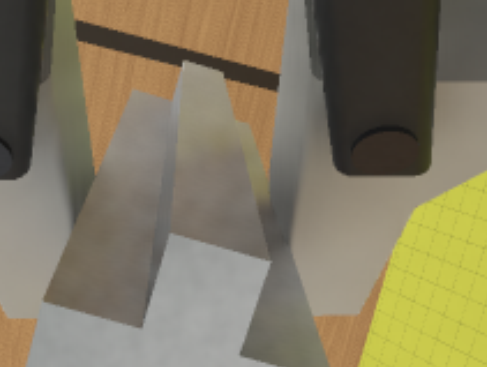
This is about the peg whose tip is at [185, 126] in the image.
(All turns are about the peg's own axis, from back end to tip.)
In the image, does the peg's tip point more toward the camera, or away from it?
away
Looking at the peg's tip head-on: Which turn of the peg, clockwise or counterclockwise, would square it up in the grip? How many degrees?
clockwise, 17°
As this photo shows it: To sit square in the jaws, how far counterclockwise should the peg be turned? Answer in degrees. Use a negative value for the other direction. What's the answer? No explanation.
17
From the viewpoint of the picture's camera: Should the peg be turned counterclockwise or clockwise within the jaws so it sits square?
counterclockwise
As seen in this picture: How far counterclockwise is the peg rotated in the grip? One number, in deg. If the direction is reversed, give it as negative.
-17
